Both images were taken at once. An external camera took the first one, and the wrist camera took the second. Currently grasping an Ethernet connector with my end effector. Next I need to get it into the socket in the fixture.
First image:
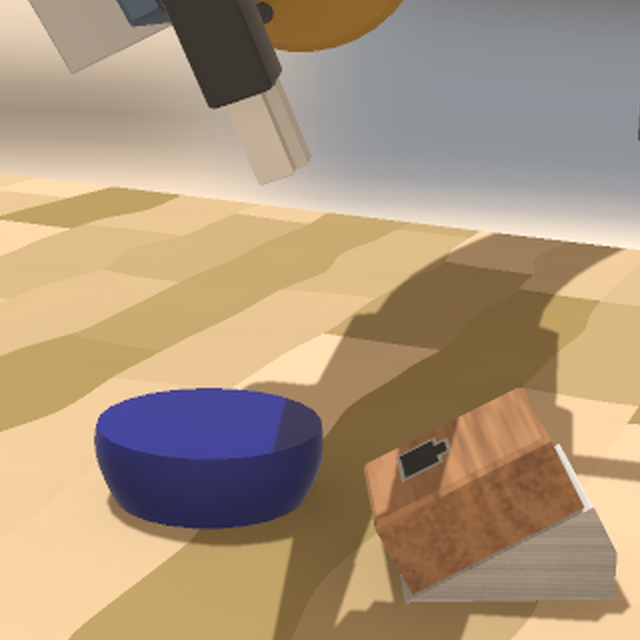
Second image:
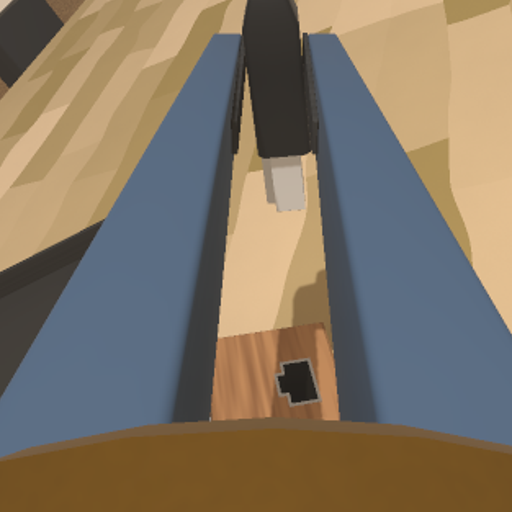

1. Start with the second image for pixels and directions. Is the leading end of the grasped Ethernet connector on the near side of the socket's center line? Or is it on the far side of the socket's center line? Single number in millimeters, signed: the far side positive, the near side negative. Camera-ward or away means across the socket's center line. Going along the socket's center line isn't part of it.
-0.3
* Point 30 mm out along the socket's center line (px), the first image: (347, 327)
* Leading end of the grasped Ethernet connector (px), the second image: (290, 196)
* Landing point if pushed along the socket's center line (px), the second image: (288, 381)

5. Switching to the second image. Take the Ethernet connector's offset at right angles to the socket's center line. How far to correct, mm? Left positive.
-3.1 mm

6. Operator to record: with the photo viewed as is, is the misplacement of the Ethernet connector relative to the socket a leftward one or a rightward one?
Leftward
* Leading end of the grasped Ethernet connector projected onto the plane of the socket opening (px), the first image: (433, 452)

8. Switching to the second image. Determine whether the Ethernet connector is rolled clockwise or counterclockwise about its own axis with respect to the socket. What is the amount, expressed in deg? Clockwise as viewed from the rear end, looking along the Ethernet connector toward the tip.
Clockwise, 11°

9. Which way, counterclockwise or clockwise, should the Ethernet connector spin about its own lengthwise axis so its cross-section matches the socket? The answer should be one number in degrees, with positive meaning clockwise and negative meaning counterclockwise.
-11
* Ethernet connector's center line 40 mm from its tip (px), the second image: (273, 39)
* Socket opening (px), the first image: (419, 459)
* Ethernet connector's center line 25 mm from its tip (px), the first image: (223, 34)
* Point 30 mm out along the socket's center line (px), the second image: (301, 296)
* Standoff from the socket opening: 60.8 mm
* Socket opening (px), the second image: (300, 381)
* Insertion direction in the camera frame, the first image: [0.41, 0.82, 0.41]
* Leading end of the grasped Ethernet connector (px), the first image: (281, 171)

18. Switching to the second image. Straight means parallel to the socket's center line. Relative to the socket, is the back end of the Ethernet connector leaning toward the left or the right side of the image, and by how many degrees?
Toward the left side, 6 degrees
